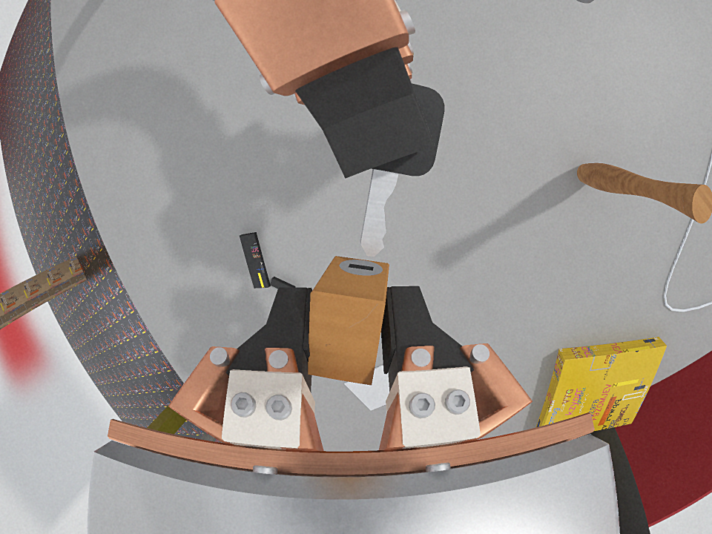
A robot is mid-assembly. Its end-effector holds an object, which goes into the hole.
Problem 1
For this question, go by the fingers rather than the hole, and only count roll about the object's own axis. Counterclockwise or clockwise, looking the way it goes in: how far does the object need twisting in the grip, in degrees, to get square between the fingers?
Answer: clockwise, 13 degrees
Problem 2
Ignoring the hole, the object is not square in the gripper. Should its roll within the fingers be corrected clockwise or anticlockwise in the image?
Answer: Clockwise
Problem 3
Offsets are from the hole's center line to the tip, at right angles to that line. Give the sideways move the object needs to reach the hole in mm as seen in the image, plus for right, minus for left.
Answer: -2.1 mm
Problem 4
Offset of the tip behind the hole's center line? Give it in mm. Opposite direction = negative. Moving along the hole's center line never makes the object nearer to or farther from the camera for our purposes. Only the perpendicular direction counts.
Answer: -3.3
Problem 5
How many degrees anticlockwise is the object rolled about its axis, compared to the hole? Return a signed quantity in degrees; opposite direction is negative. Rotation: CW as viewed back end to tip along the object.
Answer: 12
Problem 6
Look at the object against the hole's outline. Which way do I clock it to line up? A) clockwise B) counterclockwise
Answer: A
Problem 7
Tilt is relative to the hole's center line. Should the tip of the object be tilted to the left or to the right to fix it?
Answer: The tip should be tilted to the right.
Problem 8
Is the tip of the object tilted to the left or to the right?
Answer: The tip is tilted to the left.
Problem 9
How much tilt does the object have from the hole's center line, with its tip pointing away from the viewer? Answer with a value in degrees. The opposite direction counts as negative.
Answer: 2
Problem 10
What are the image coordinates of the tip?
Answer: x=370, y=254
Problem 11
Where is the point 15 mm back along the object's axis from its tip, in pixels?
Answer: x=380, y=199
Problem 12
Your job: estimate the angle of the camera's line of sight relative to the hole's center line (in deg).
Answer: 70
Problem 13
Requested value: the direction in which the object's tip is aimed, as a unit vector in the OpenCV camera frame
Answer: [-0.16, 0.91, 0.39]
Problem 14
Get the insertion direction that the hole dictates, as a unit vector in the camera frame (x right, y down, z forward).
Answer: [-0.10, 0.93, 0.35]
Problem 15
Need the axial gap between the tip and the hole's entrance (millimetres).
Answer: 5.1
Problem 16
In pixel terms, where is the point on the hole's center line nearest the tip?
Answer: x=362, y=250
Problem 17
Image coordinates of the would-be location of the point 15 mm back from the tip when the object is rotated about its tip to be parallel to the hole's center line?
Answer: x=376, y=199
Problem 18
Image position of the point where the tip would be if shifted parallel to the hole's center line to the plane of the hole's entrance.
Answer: x=367, y=272
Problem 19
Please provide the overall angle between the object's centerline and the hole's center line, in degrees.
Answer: 4
